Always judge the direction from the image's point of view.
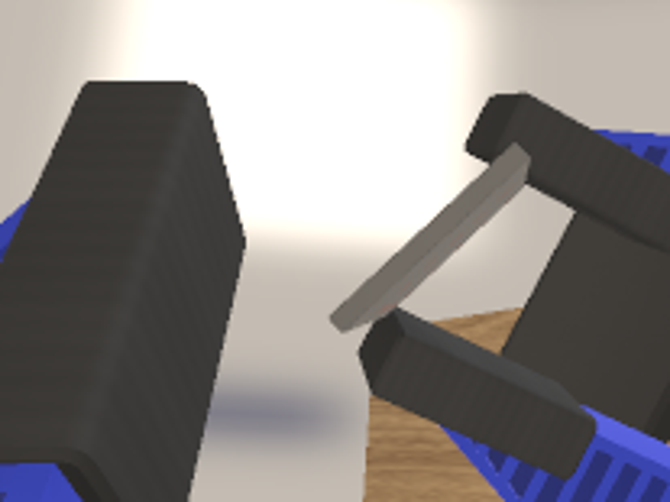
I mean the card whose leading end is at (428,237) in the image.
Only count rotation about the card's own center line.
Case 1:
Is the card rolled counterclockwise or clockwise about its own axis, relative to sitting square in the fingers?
Clockwise

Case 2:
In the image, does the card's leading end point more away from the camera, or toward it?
Toward
